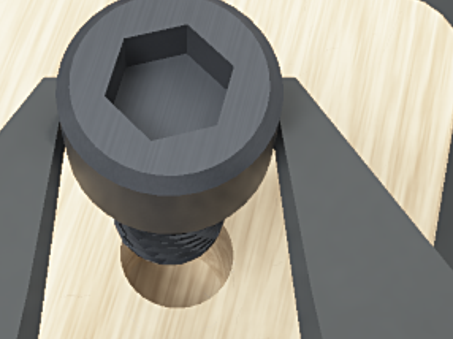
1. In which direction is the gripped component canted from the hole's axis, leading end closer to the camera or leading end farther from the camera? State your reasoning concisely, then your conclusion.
If it were straight, the gripped component would be seen about 24° from end-on
It's seen about 19° from end-on
Its back end leans 24 - 19 = 5° closer to the camera, so its leading end points farther from the camera
So: farther
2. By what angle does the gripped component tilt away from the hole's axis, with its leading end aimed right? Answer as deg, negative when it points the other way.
1
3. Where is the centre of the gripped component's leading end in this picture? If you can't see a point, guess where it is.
[169, 213]
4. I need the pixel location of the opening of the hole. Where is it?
[176, 253]
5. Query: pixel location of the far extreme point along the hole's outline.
[181, 201]
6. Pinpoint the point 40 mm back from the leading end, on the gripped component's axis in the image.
[169, 95]
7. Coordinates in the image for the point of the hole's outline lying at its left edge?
[120, 248]
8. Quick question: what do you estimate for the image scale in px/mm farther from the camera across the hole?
6.2
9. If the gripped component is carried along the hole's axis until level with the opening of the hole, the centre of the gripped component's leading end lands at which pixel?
[166, 253]
